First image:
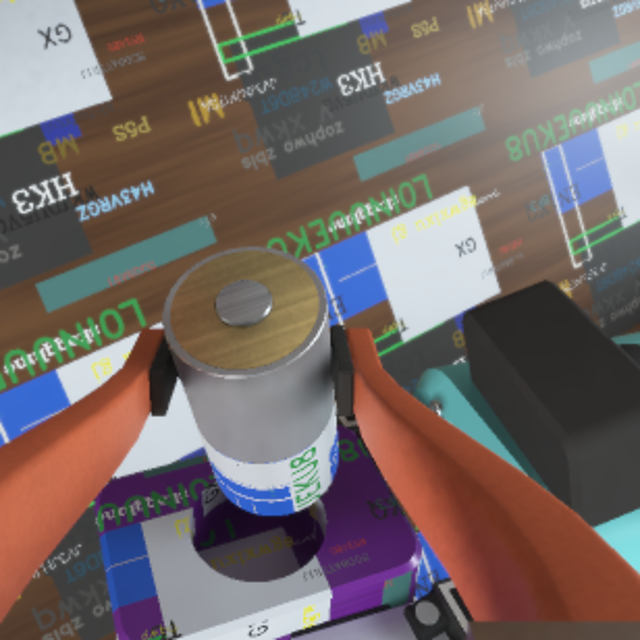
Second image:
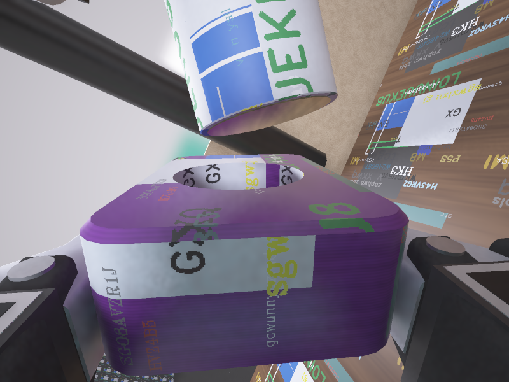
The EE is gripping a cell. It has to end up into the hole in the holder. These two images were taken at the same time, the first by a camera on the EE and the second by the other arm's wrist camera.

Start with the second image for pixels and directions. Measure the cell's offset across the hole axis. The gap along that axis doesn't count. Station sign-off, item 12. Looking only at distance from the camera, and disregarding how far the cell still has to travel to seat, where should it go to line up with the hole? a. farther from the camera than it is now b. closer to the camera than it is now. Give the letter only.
a
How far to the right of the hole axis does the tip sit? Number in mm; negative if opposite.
6.0
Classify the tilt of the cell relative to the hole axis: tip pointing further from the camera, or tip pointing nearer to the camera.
Nearer
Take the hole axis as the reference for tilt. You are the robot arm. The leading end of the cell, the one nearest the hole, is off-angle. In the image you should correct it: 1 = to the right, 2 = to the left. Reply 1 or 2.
2
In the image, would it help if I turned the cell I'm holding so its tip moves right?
No
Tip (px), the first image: (275, 455)
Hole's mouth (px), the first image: (258, 520)
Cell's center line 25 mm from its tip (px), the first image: (262, 391)
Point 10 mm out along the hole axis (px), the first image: (257, 487)
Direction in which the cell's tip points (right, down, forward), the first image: [0.09, 0.66, 0.74]
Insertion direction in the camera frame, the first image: [0.00, 0.84, 0.54]
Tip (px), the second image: (267, 119)
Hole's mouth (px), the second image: (239, 172)
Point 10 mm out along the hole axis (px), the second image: (238, 126)
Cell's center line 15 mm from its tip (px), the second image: (248, 38)
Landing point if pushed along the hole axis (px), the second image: (267, 177)
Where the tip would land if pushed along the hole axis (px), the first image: (275, 492)
